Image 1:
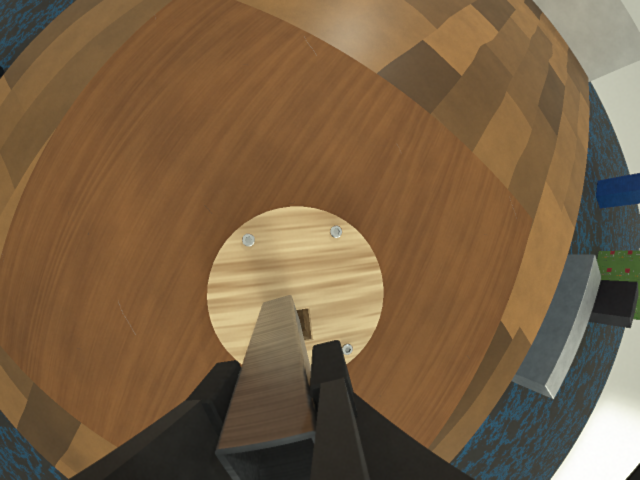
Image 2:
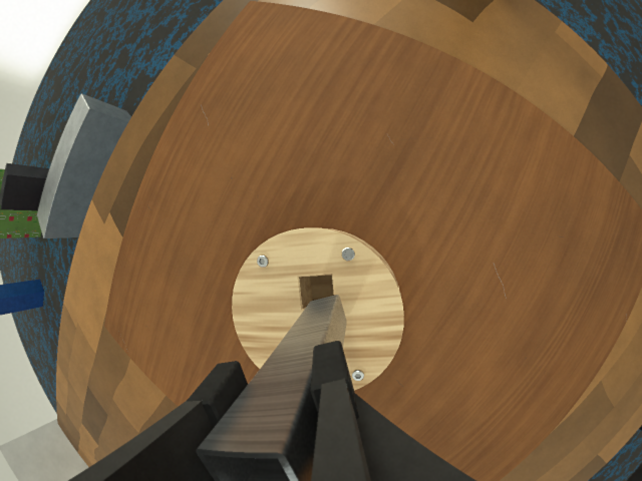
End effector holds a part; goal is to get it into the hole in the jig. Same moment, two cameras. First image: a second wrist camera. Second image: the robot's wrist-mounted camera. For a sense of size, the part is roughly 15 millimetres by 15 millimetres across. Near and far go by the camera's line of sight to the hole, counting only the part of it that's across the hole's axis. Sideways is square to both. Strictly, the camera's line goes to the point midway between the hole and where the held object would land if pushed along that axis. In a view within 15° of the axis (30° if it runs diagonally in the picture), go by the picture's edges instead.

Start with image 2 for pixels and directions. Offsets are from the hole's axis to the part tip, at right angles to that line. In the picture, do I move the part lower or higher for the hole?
Move it higher in the picture.

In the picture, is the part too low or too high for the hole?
It's too low in the picture.

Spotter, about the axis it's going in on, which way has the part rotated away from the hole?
Counterclockwise

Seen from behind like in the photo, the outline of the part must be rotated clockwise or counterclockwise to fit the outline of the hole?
clockwise

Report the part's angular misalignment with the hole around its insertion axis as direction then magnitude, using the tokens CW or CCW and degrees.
CCW 10

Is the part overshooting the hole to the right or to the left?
right

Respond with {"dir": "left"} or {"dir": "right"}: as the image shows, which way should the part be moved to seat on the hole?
{"dir": "left"}

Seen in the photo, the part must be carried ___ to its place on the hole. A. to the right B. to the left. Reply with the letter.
B

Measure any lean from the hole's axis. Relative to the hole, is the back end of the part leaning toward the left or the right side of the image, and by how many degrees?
Toward the right side, 6 degrees

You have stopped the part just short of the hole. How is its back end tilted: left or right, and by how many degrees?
Right, 6°

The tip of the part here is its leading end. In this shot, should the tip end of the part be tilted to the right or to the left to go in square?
It should be tilted to the right.
